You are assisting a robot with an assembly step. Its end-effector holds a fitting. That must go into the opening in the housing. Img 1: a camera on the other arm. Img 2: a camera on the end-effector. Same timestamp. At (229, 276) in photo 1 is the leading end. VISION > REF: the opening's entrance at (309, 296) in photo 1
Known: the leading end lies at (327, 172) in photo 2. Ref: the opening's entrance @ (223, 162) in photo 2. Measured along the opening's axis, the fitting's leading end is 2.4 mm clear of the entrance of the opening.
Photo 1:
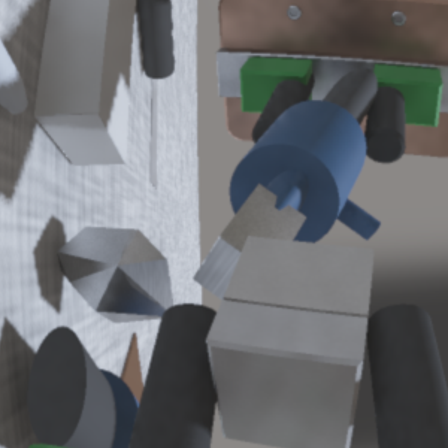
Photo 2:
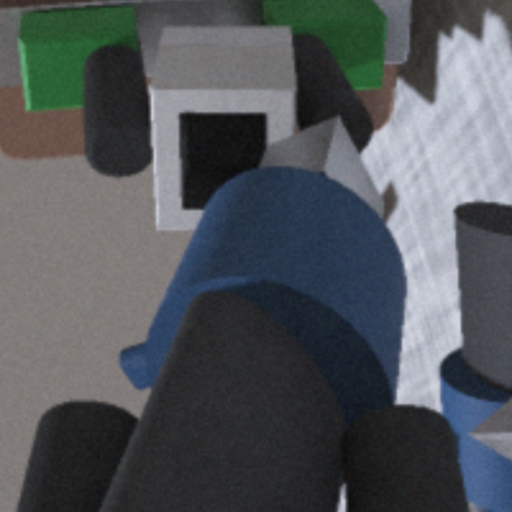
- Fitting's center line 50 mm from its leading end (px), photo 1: (317, 147)
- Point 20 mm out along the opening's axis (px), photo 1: (324, 229)
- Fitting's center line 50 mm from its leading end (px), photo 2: (265, 404)
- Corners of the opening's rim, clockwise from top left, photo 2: (178, 111), (268, 112), (266, 211), (181, 210)
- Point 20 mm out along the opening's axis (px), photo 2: (219, 240)
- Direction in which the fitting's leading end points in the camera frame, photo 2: [0.22, -0.49, 0.84]
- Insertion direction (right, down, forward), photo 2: [0.03, -0.53, 0.85]
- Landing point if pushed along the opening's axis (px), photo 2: (326, 163)
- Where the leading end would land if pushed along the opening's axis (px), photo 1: (226, 285)
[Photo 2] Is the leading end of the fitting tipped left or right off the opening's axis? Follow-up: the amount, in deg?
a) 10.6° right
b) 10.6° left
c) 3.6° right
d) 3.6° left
a
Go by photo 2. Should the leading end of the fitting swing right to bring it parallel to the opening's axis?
No
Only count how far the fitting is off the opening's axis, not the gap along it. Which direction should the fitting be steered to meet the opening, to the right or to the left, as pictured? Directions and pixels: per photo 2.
It should be steered to the left.
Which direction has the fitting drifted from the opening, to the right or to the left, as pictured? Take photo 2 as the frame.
It has drifted to the right.
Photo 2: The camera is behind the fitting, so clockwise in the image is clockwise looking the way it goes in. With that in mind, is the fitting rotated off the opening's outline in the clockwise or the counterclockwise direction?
It's rotated off in the counterclockwise direction.
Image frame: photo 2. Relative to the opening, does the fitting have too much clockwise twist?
No.
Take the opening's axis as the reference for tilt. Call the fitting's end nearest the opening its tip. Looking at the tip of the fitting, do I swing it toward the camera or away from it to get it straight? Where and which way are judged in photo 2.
Toward
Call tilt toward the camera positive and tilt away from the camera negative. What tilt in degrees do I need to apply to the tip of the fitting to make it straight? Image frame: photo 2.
+2.6°
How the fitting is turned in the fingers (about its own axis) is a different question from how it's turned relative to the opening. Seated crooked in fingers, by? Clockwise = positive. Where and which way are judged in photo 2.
-29.8°
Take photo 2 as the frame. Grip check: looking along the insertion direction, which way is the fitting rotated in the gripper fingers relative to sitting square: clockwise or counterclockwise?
Counterclockwise
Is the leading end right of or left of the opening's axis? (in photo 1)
Left
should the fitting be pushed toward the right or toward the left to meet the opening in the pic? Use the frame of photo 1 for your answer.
toward the right
